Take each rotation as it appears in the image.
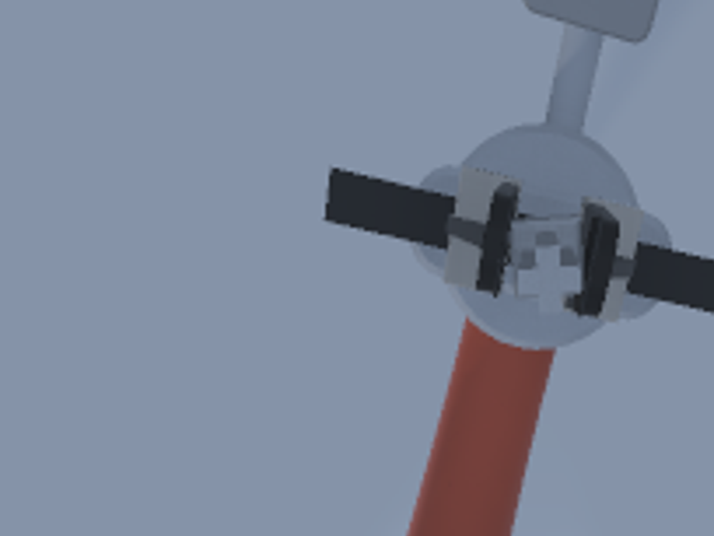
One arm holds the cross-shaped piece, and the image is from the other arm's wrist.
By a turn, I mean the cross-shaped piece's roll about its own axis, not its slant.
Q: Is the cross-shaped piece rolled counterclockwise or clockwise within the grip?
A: Counterclockwise
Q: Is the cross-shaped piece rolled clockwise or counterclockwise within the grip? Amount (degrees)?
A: 16° counterclockwise
